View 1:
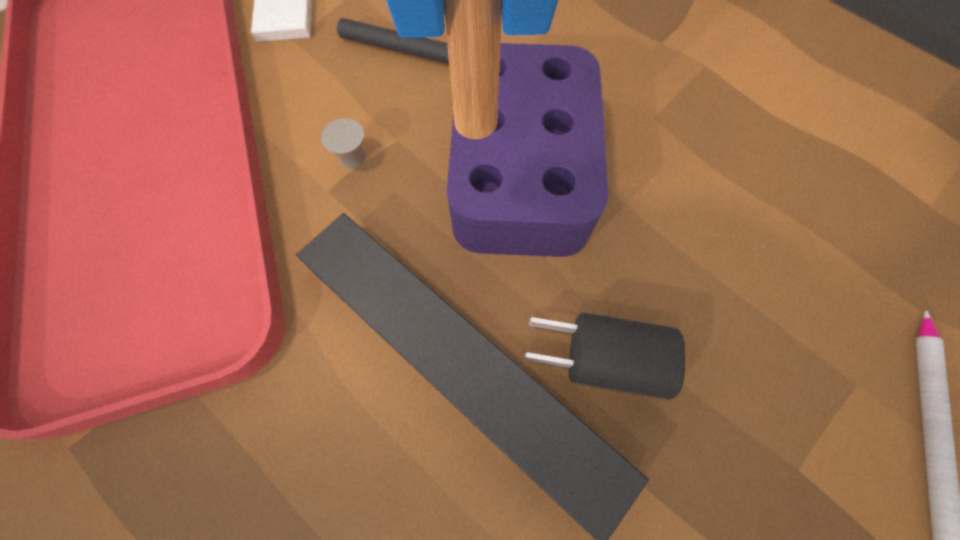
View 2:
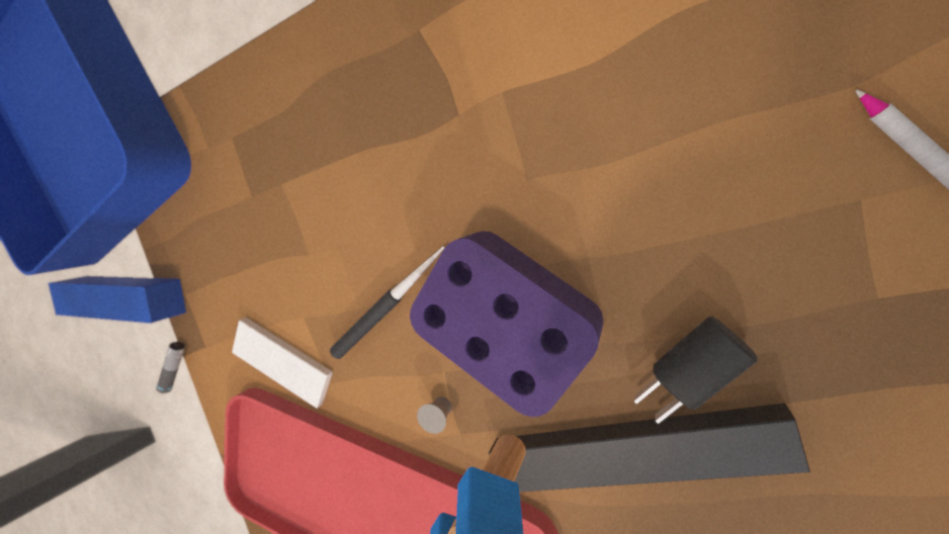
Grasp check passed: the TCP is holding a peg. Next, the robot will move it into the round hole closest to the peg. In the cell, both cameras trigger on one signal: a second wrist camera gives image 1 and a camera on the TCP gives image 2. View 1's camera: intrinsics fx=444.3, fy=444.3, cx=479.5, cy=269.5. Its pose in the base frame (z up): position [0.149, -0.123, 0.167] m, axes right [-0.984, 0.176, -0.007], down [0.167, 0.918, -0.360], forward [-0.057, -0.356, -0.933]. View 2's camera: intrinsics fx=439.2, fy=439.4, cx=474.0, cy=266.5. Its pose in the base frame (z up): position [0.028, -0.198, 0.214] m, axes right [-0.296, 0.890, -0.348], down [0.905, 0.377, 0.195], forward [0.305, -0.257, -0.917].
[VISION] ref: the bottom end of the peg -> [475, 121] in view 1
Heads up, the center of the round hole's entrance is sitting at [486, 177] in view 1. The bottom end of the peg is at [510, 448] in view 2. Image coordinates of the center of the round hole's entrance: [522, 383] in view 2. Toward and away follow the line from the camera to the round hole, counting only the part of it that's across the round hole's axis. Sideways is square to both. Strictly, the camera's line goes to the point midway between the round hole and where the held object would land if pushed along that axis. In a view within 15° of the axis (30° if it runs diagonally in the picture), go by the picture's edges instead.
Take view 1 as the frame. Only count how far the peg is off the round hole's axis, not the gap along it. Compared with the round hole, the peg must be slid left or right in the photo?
Right
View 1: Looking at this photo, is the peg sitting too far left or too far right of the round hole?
It's sitting too far left.
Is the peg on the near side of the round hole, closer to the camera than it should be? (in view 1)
Yes
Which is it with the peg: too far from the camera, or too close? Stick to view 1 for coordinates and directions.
Too close to the camera, 8.4 mm.
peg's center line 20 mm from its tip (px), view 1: [474, 62]
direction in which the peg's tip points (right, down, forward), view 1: [0.01, 0.36, 0.93]
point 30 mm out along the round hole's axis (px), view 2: [503, 415]
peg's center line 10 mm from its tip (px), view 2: [503, 464]
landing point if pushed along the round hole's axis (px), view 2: [534, 398]
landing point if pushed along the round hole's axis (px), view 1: [477, 197]
